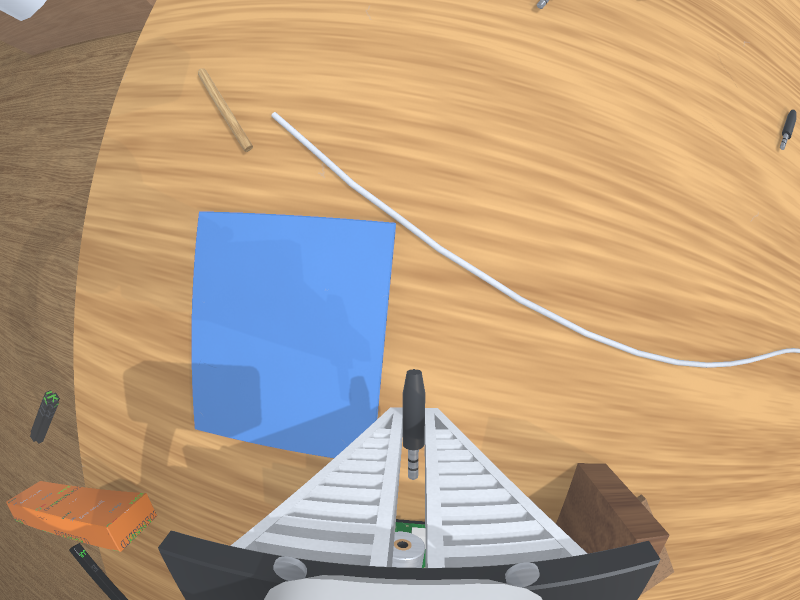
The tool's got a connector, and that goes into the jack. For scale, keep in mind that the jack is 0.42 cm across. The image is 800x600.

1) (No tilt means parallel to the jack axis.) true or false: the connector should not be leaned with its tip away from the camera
true

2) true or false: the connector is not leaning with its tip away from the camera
false

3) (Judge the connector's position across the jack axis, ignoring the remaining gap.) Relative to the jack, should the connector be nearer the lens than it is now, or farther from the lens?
Nearer

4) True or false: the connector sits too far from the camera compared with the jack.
True

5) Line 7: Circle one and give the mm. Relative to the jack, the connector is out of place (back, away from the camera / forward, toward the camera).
Back, away from the camera, 1.4 mm

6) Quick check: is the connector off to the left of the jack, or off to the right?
It's off to the right.

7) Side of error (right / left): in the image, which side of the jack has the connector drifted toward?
Right

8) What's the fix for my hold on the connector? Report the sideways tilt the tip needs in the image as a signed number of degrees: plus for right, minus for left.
-5°

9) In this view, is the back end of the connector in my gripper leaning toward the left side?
Yes

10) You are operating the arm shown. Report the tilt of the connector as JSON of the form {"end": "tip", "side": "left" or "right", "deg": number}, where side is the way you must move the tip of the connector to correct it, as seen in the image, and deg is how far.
{"end": "tip", "side": "left", "deg": 5}
